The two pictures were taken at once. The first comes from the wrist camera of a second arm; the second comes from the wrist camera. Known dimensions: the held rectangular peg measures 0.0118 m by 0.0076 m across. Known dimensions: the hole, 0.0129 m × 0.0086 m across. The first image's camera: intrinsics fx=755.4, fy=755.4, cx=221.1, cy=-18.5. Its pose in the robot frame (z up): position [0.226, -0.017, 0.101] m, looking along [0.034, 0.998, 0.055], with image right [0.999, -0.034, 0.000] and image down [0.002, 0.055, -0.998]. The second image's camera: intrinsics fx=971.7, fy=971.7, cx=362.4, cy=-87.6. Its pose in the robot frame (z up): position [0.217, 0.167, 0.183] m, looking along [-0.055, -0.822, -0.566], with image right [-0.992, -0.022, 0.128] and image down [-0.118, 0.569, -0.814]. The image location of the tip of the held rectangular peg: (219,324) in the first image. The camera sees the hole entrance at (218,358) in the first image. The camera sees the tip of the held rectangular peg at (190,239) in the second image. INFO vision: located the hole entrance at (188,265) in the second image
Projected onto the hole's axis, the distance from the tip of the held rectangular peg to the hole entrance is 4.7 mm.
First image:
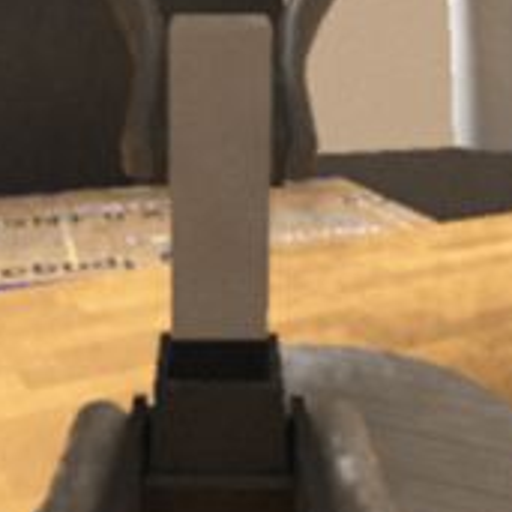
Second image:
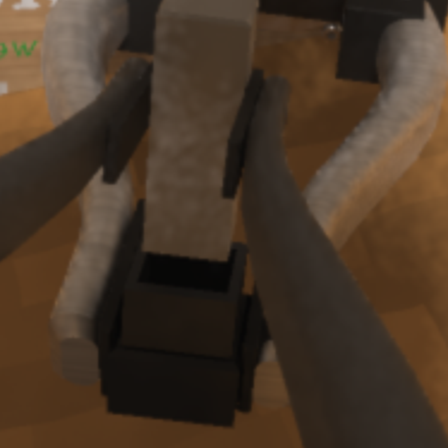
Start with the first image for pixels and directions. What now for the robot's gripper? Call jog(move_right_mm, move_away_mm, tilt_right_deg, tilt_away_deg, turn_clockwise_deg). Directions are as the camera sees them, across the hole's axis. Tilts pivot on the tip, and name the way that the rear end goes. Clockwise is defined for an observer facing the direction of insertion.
jog(-0.1, 0.1, 0, 0, 0)
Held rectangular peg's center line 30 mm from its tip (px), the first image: (220,93)
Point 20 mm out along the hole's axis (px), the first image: (219,208)
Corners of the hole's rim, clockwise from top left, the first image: (170,338), (267,338), (271,381), (165,380)
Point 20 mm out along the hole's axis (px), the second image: (196,154)
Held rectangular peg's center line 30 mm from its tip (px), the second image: (204,63)
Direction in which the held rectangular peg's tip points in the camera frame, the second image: [-0.13, 0.90, 0.40]
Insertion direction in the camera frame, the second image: [-0.13, 0.91, 0.40]
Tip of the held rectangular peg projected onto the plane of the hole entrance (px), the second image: (188,265)
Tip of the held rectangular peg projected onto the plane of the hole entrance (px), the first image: (219,359)
